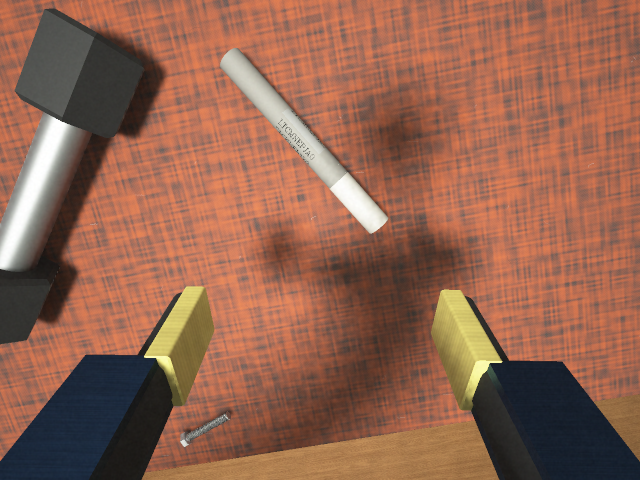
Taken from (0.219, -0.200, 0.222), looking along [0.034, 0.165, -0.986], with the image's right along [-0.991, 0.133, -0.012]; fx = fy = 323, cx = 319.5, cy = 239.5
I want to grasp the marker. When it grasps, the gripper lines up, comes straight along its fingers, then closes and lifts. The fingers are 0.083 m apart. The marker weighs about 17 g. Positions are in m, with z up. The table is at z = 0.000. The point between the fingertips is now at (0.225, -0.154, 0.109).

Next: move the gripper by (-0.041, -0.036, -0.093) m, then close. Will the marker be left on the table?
Yes

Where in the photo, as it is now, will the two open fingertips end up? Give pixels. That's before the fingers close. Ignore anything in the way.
(315, 192) and (446, 193)

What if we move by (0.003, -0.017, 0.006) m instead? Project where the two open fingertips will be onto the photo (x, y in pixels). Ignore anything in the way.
(187, 270) and (428, 272)

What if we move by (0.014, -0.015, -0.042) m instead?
(206, 251) and (374, 253)

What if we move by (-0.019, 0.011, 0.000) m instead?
(264, 331) and (487, 334)

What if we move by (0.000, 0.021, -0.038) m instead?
(245, 319) and (412, 322)
